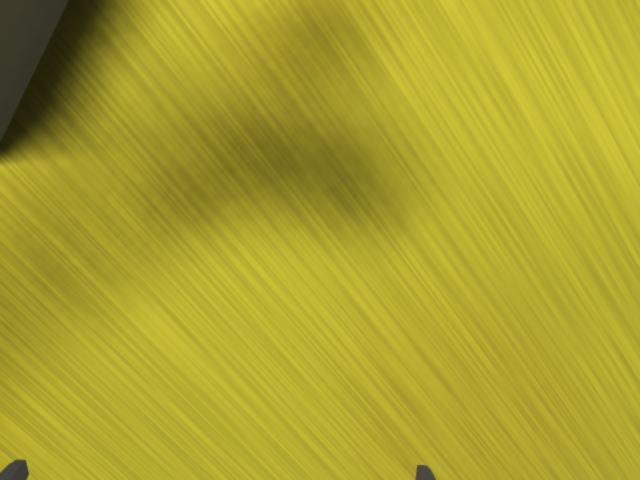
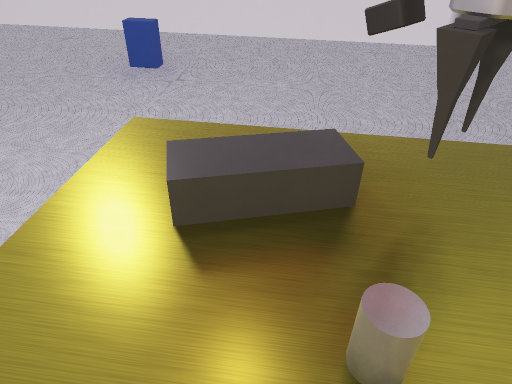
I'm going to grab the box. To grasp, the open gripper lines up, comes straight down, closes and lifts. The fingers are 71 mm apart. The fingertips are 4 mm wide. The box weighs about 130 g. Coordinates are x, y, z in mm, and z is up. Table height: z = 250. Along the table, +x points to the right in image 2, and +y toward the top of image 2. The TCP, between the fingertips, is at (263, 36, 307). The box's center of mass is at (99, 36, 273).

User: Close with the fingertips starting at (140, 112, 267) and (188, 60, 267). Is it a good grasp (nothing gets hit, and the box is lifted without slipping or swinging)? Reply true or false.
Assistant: false
